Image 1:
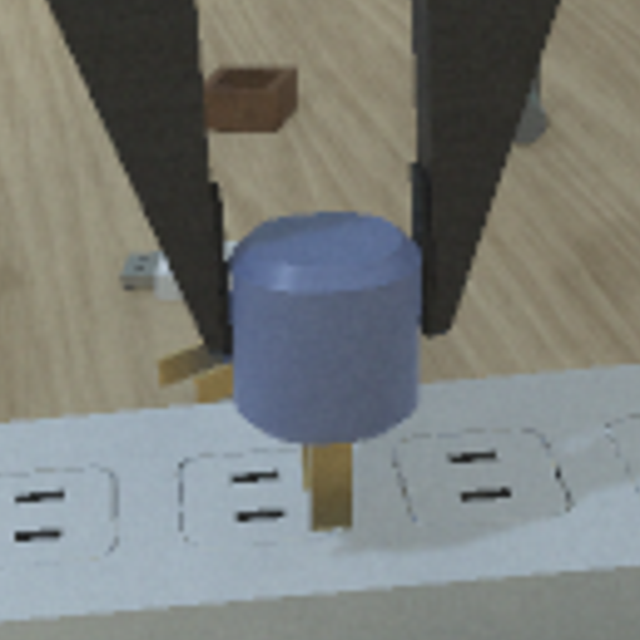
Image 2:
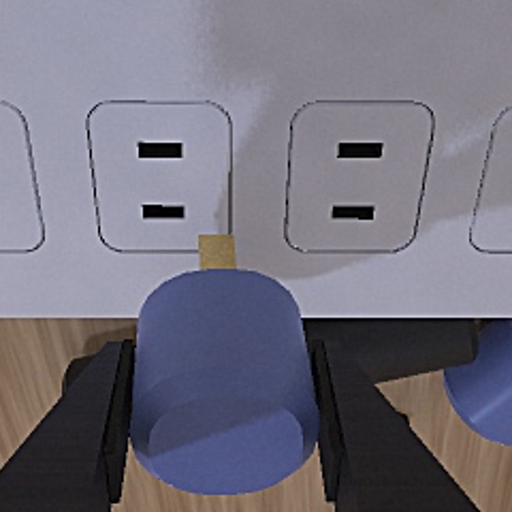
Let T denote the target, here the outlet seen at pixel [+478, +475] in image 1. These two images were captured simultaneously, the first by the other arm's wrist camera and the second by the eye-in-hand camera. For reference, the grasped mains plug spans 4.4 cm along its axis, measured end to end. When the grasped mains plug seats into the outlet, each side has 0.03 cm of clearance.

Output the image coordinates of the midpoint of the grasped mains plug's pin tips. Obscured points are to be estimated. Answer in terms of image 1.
(326, 508)
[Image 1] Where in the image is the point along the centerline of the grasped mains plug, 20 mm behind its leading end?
(325, 390)
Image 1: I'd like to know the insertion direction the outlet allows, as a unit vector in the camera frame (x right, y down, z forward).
[0.10, 0.87, 0.48]
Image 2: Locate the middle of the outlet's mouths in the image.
(356, 182)
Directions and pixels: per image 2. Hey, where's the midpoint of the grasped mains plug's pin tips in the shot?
(216, 265)
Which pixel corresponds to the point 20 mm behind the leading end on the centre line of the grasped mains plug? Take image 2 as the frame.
(219, 335)
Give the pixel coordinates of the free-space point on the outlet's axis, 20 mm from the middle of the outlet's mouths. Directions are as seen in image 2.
(374, 243)
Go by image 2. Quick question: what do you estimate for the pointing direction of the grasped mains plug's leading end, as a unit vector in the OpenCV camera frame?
[-0.05, -0.58, 0.81]
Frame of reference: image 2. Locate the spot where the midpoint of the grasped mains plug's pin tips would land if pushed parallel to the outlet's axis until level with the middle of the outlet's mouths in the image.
(216, 250)
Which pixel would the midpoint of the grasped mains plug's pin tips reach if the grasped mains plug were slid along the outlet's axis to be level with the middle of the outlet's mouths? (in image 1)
(328, 536)
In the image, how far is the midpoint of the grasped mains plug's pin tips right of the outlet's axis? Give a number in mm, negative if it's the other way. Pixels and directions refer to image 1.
-23.4
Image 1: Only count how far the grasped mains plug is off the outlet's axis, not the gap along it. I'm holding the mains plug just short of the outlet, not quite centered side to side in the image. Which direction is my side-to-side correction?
Rightward.
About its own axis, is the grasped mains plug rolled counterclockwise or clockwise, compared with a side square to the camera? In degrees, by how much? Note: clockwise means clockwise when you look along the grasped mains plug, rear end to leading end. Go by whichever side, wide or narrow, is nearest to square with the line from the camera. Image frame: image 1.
5.6 degrees counterclockwise
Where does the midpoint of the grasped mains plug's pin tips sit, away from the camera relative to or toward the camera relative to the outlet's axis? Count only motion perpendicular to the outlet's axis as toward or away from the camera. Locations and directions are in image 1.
Toward
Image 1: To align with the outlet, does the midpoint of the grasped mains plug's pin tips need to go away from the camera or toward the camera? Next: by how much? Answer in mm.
17.8 mm away
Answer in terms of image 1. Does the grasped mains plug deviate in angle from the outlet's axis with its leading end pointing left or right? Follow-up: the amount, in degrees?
2.3 degrees left
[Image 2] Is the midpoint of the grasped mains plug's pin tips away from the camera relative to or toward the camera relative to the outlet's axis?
Away
